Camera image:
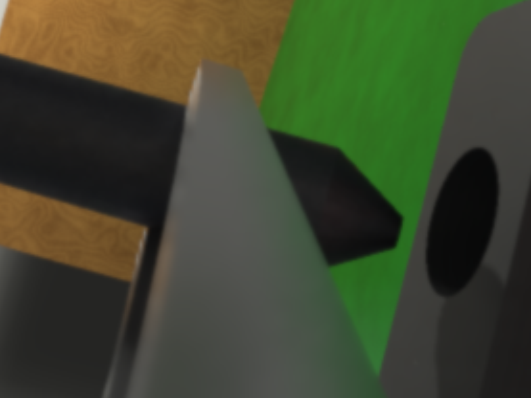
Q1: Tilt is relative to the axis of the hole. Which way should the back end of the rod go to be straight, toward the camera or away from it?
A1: Toward the camera, by 14°.

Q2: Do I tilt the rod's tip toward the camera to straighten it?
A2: No.

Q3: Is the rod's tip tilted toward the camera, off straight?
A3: Yes.

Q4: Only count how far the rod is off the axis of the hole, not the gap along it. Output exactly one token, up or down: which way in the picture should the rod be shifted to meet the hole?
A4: up
